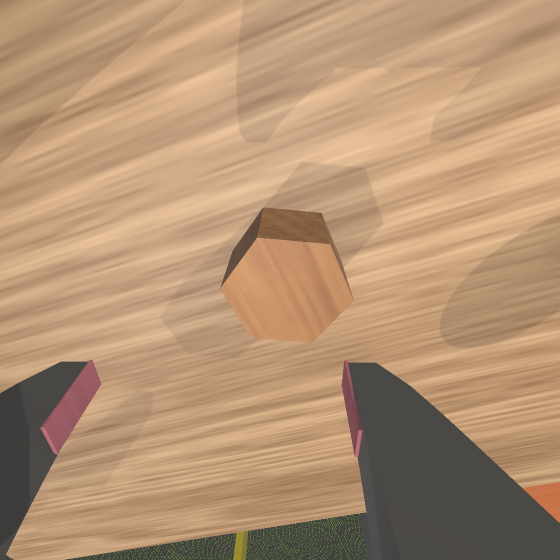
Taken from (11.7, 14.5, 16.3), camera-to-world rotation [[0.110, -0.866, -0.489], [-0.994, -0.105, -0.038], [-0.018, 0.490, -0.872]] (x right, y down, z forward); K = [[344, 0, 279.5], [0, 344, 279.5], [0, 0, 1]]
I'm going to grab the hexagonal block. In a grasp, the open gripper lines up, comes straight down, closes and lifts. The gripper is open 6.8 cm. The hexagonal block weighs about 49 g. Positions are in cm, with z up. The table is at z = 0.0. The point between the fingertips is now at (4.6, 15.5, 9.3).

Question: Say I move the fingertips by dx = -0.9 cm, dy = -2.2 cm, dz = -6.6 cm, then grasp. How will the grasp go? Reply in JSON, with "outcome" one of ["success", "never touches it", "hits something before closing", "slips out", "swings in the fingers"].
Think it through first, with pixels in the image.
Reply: Open fingertips: (216, 285) and (365, 285)
Their height above the table: 2.6 cm
Way in: clear.
The fingers overlap it by 1.2 cm from their tips.
Width at the pads: 5.5 cm
Once gripped, the pads press on it about 10° from head-on.
Weight: about 49 g
Center of mass: (287, 273), 0.3 cm horizontally from the middle of where it's gripped
The pads can hold that.
Answer: {"outcome": "success"}

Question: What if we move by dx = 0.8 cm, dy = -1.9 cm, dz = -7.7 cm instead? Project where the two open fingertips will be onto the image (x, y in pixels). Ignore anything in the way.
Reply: (215, 242) and (363, 241)

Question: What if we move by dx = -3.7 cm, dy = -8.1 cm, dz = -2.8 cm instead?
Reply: (343, 408) and (511, 409)

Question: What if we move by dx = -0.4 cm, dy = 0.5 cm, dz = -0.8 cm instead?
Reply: (96, 360) and (320, 360)

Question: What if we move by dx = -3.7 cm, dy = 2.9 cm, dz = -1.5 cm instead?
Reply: (51, 408) and (237, 409)

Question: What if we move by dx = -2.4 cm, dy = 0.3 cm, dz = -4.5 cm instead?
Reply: (149, 336) and (309, 336)

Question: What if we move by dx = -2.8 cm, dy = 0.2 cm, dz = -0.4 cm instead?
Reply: (110, 424) and (318, 426)

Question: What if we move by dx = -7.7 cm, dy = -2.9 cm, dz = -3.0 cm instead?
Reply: (215, 452) and (361, 454)
